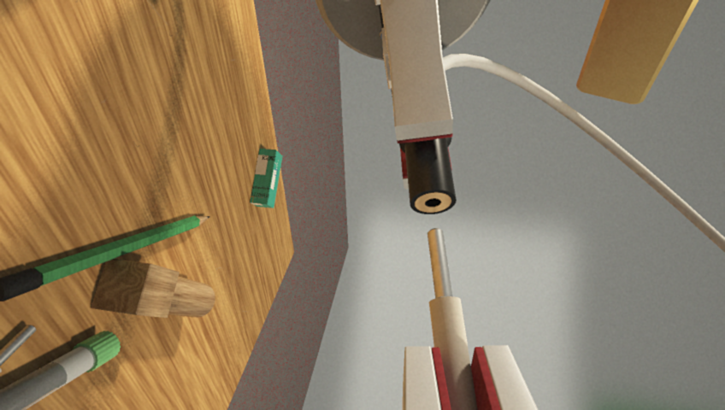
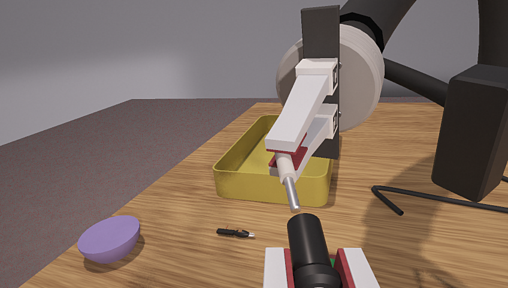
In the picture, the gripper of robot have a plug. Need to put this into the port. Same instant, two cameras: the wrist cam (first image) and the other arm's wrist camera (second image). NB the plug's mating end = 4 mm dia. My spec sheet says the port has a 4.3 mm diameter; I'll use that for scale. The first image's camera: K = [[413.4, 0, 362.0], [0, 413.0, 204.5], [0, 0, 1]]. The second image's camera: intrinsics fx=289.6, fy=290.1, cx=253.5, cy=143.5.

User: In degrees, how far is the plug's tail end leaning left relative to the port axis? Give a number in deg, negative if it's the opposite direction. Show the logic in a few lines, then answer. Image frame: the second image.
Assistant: Tip at (296, 210)
30 mm back along its center line: (284, 162)
If it were straight, that would be at (287, 163)
The difference has a component of 3.2 px left
At about 2.2 px/mm, that's 3.2 / 2.2 = 1.5 mm
Its tail end leans asin(1.5 / 30) = 3° that way, so its tip points right
=> 3
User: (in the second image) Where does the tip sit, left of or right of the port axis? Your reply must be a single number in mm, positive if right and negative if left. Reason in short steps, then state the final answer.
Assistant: Tip at (296, 210), port at (303, 225)
Gap along the axis ≈ 7.1 mm
Pushed straight in, it lands at (298, 225)
Its miss has a component of 5.2 px left
Scale that way ≈ 2.9 px/mm
Offset = 5.2 / 2.9 = 1.8 mm
=> -1.8
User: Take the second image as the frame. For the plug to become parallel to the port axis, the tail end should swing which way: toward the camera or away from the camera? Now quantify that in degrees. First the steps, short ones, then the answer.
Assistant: Tip at (296, 210)
30 mm back along its center line: (284, 162)
If it were straight, that would be at (287, 163)
The difference has a component of 1.3 px toward the camera
At about 1.78 px/mm, that's 1.3 / 1.78 = 0.7 mm
Its tail end leans asin(0.7 / 30) = 1° that way, so its tip points away from the camera
=> Away, 1°
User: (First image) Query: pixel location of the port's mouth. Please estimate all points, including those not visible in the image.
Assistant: (433, 202)
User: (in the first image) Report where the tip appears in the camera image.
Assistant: (434, 230)
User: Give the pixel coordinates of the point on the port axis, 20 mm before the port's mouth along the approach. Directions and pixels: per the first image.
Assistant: (442, 275)
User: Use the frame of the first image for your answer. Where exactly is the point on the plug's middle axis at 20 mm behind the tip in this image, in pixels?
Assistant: (445, 309)
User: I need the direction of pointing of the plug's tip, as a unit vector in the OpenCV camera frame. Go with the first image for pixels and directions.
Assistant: [-0.04, -0.87, 0.49]
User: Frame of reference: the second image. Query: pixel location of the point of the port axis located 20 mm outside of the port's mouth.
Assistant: (296, 187)
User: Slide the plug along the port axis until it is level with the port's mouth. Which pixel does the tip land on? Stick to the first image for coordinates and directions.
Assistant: (431, 206)
